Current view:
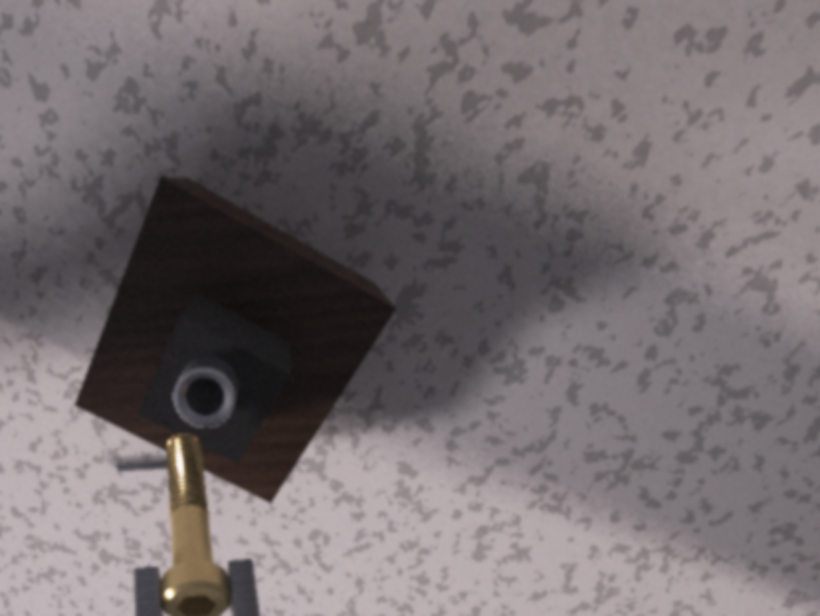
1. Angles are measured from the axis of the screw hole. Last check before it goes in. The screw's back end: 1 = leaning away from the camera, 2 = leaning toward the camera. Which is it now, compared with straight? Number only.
1
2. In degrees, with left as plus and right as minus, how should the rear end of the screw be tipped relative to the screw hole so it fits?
+16°
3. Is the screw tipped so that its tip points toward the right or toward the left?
Its tip points toward the left.
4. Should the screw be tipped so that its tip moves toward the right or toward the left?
Its tip should move toward the right.
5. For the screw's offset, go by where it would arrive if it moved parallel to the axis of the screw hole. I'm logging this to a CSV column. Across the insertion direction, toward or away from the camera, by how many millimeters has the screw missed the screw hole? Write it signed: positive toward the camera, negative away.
-14
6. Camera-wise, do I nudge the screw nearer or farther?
nearer
